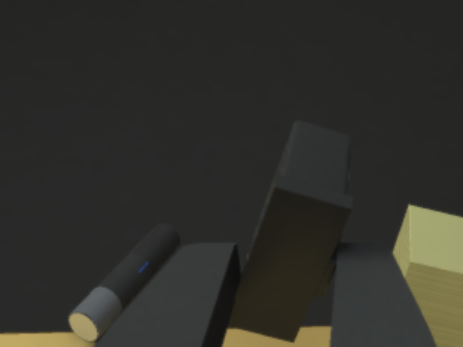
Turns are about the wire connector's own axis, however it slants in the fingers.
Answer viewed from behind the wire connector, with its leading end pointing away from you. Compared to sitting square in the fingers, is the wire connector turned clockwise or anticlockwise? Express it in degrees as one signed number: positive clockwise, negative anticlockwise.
20
